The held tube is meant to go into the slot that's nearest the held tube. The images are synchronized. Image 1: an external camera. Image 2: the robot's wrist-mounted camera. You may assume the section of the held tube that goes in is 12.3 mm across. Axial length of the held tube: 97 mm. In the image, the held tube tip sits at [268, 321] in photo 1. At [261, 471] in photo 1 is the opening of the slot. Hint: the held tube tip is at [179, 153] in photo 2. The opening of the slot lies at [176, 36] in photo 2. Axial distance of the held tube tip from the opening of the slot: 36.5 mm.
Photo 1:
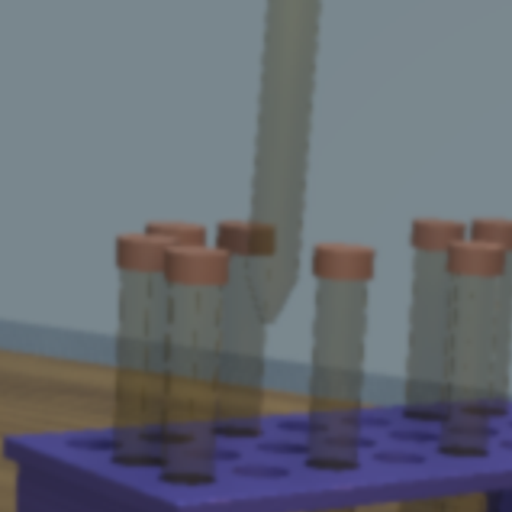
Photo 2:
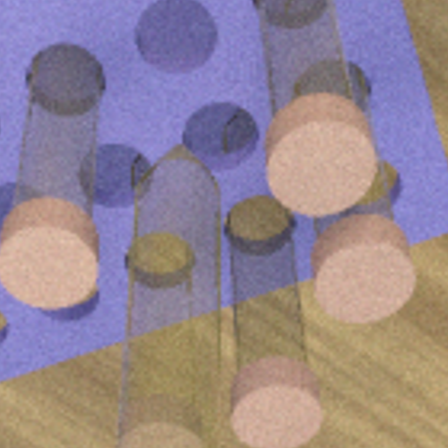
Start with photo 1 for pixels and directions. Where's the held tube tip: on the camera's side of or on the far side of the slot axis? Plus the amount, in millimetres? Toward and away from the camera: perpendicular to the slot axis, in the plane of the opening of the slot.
0.1 mm to the camera's side
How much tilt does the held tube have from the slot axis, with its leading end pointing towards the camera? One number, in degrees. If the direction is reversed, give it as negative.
1
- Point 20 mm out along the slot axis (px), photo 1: [265, 389]
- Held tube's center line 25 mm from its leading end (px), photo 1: [276, 217]
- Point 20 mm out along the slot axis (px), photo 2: [177, 96]
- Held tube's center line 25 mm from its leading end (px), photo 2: [175, 255]
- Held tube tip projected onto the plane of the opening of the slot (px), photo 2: [177, 35]
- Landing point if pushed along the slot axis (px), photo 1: [260, 471]
